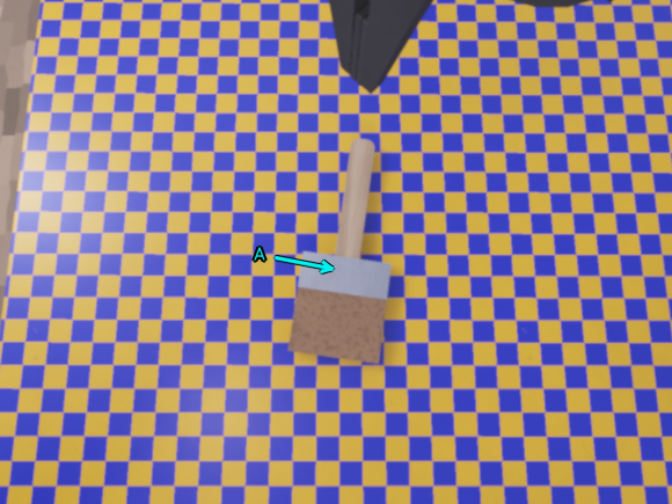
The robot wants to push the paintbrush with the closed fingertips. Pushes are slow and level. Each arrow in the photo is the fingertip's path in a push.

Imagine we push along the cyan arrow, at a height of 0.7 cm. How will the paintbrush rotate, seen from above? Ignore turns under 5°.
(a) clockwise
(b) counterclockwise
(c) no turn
c
